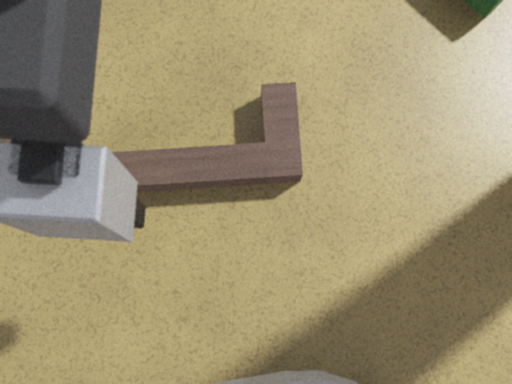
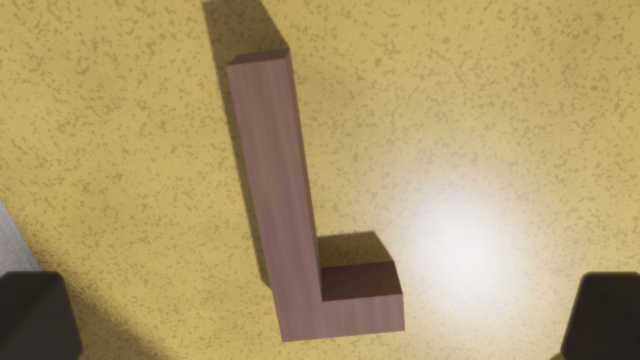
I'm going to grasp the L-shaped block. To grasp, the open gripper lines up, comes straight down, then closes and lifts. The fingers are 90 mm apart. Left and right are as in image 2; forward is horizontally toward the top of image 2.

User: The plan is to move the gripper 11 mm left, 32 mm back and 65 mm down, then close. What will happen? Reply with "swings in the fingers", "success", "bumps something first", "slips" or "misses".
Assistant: misses

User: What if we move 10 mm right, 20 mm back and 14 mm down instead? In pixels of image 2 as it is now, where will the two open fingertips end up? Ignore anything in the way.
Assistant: (169, 338) and (561, 338)

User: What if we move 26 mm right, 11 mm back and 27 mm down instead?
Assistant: (245, 273) and (608, 273)

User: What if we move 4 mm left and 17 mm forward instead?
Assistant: (29, 235) and (569, 236)
